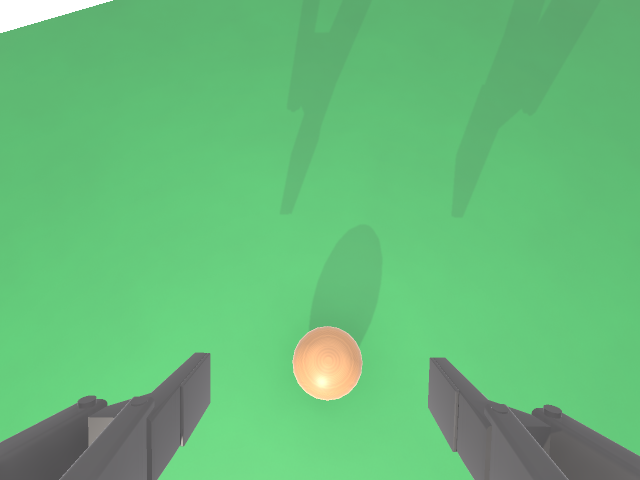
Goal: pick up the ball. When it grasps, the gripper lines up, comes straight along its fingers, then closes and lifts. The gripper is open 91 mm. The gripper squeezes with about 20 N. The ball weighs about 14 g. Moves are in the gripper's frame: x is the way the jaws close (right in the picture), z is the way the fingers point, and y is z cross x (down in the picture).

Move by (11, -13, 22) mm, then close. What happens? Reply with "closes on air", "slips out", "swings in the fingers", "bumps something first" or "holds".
slips out

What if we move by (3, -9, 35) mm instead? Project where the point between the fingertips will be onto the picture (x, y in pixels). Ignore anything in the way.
(325, 331)

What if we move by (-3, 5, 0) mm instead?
(311, 391)

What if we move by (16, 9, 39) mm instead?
(350, 362)

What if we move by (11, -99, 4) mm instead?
(350, 141)

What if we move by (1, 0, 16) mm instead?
(322, 364)
